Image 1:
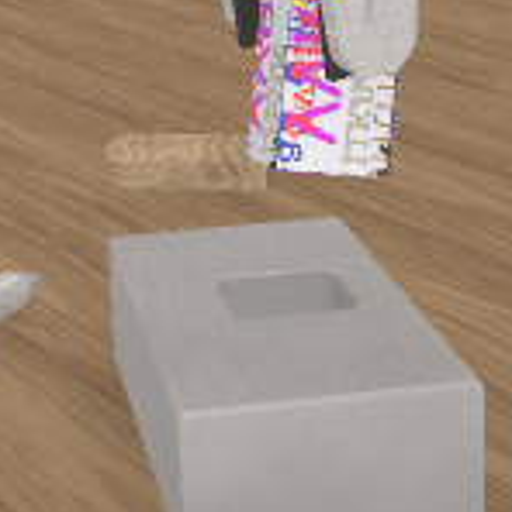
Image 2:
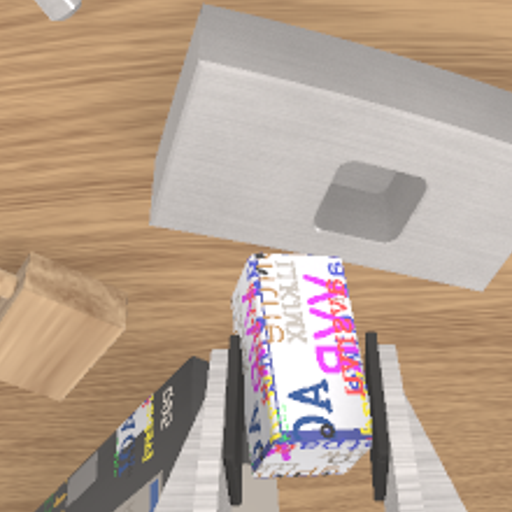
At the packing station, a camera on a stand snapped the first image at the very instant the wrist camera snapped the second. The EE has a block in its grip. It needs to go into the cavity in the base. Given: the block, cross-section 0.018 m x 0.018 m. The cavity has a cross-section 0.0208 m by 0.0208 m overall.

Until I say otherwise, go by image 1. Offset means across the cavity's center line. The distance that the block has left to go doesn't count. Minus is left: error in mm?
5.3 mm
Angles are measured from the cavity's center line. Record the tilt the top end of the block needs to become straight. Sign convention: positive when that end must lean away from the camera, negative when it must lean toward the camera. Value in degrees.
-9.7°
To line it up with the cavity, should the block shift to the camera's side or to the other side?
the other side
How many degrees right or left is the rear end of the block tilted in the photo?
7.2° right.
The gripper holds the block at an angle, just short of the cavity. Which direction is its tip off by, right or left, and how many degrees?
Left, 7.2 degrees
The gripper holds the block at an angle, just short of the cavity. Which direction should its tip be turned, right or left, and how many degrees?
Right, 7.2 degrees
